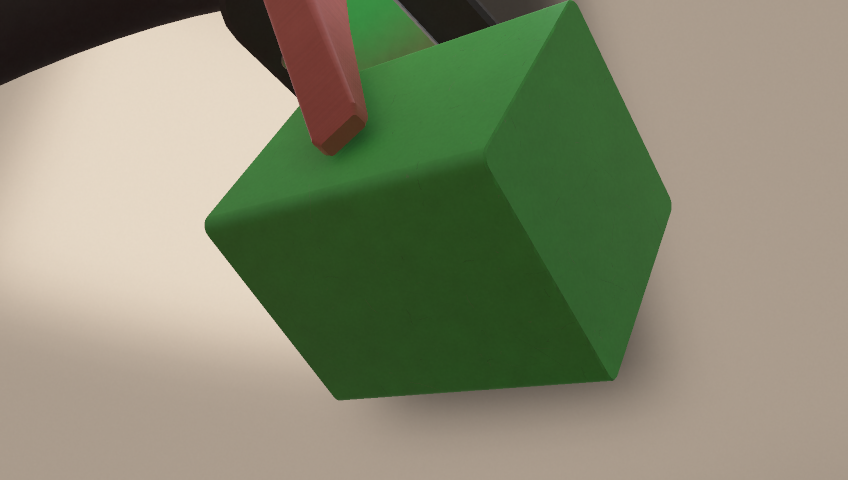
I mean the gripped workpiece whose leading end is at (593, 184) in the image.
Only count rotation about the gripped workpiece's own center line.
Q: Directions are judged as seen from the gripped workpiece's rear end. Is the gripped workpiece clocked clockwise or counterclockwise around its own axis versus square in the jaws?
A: counterclockwise

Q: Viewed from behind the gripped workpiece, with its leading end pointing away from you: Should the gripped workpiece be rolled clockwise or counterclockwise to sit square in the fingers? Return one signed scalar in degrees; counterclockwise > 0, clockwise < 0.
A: -6

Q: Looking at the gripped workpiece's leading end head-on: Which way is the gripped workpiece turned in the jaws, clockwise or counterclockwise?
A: clockwise

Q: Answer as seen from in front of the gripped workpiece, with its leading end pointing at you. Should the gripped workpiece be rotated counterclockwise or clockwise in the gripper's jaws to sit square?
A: counterclockwise
